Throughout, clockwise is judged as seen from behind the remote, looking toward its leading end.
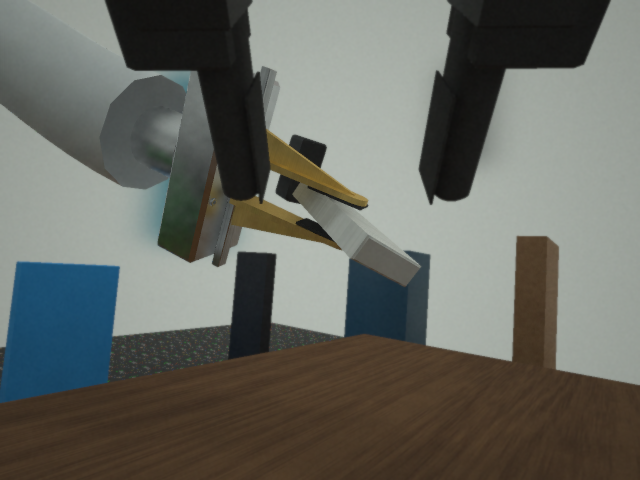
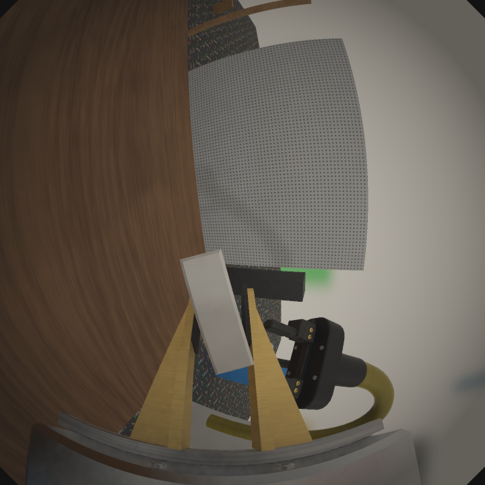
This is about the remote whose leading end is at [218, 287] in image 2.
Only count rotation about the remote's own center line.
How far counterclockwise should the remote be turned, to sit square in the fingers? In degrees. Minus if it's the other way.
-17

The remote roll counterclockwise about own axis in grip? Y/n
Yes
